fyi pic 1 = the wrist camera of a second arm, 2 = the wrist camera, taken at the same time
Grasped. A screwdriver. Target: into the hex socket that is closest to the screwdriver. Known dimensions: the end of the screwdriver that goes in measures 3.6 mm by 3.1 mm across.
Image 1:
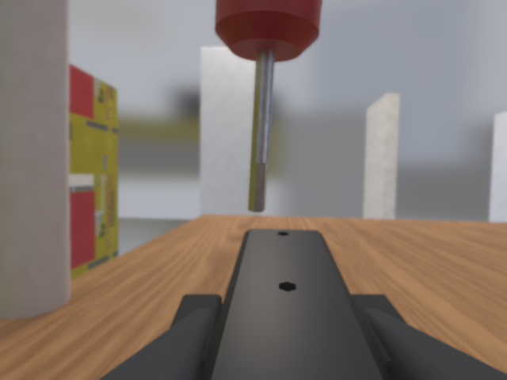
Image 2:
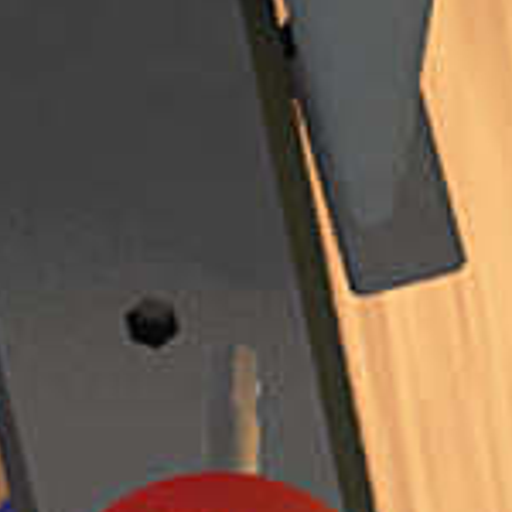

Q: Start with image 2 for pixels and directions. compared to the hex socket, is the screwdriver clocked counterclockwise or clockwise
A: clockwise
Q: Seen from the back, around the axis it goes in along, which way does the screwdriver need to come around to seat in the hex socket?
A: Counterclockwise
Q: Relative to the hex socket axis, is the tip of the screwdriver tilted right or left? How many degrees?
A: 2° right
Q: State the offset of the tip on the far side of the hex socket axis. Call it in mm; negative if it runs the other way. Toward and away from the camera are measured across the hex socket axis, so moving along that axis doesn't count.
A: -4.2
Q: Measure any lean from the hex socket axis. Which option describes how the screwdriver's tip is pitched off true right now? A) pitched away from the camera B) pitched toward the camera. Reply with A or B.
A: B
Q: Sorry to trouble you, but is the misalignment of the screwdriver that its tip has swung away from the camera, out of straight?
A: No
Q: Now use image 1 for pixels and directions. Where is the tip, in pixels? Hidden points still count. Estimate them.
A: (256, 210)
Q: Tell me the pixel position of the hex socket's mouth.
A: (287, 286)
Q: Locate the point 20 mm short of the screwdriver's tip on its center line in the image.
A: (262, 111)
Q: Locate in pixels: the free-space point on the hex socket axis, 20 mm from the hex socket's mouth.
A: (289, 200)
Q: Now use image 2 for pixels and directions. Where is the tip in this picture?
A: (235, 363)
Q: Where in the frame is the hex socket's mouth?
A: (152, 323)
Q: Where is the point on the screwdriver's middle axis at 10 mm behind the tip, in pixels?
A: (231, 429)
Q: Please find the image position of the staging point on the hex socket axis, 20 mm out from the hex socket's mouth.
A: (147, 427)
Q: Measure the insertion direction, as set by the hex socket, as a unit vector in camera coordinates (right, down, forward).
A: [0.00, -0.32, 0.95]
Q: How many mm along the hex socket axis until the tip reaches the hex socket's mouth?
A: 18.3 mm
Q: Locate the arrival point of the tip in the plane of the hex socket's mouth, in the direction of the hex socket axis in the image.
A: (231, 273)
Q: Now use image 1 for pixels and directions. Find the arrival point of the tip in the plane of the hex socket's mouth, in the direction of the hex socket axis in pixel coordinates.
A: (256, 291)
